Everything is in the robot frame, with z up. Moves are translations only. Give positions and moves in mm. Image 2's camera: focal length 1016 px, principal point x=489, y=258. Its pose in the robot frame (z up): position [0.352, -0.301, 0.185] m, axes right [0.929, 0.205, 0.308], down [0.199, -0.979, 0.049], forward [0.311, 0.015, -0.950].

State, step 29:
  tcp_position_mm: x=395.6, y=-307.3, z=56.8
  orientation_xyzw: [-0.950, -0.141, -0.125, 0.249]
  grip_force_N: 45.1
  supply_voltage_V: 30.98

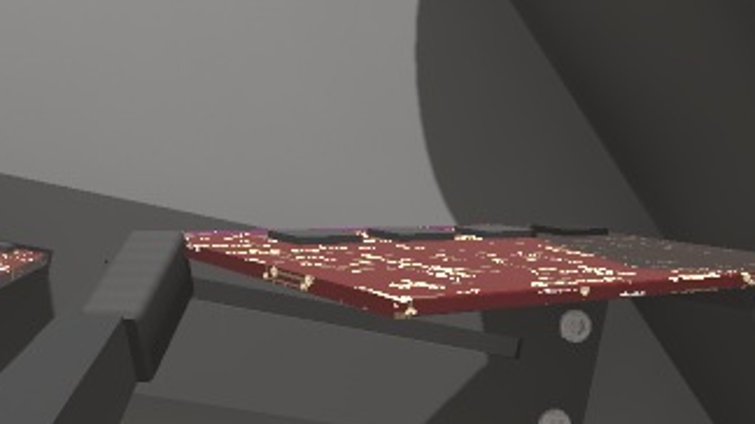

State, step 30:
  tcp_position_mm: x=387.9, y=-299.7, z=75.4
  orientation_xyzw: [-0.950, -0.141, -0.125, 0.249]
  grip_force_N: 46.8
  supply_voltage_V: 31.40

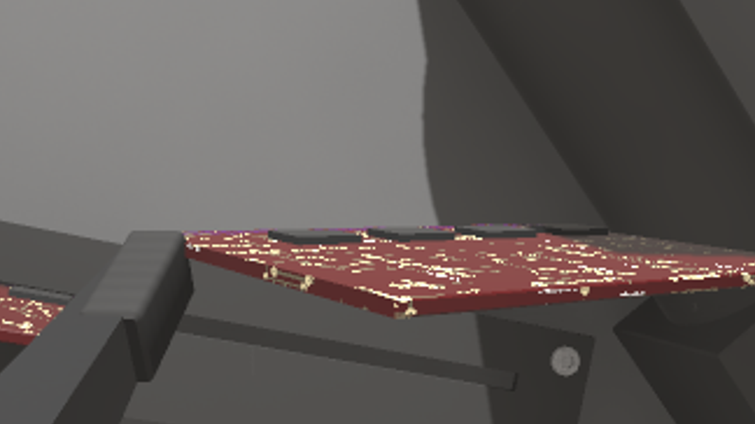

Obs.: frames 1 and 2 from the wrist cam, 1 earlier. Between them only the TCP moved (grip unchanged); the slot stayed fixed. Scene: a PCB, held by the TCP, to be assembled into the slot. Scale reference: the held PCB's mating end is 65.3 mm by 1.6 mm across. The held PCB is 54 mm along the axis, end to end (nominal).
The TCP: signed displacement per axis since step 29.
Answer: x=-7.7, y=7.6, z=18.6

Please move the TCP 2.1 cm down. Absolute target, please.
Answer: x=387.9, y=-299.7, z=54.4
